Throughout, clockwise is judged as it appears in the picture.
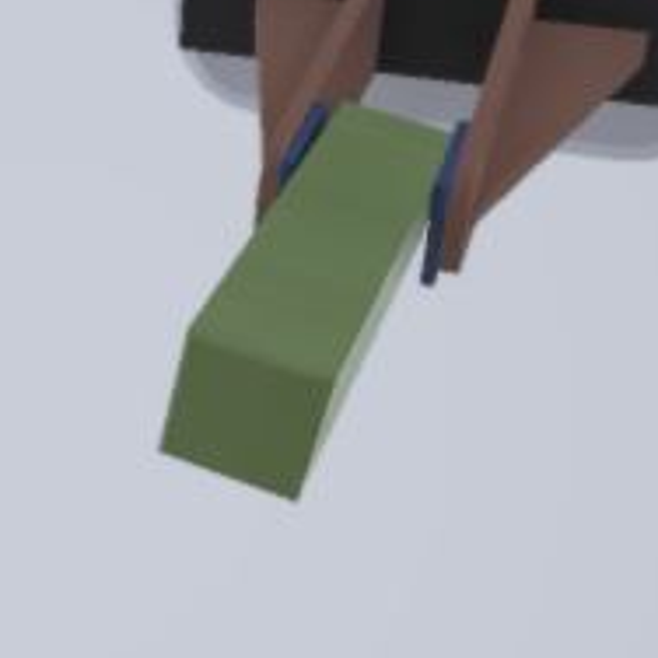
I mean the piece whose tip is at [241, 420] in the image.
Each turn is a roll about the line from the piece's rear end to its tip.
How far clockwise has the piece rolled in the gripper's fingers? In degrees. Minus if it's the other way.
9
